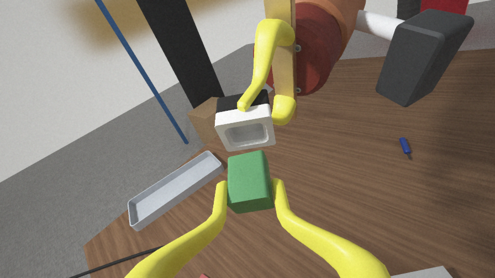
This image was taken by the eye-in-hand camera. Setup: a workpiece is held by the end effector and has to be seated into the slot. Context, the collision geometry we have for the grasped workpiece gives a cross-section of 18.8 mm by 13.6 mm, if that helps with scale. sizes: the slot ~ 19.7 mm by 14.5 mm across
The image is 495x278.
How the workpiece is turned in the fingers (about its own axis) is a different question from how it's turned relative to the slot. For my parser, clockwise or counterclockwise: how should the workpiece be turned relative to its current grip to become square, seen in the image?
clockwise

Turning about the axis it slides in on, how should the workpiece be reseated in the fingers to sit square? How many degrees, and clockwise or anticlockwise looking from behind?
16 degrees clockwise

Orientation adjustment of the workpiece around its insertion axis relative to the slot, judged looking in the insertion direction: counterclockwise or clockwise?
clockwise
